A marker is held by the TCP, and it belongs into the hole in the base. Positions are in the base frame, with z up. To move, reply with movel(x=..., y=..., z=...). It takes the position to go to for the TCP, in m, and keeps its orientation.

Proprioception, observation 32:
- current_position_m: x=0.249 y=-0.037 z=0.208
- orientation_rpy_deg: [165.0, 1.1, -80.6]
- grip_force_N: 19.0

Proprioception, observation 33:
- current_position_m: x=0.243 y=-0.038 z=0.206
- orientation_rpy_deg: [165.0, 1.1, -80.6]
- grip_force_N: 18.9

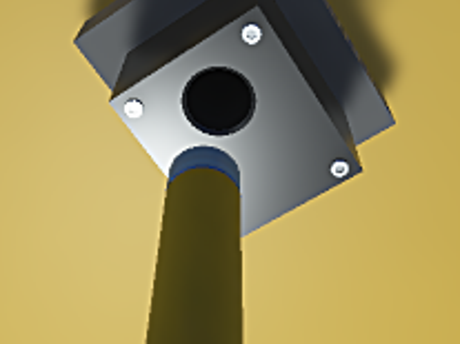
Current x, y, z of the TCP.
x=0.243 y=-0.038 z=0.206
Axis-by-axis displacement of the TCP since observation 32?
x=-0.006 y=-0.001 z=-0.002
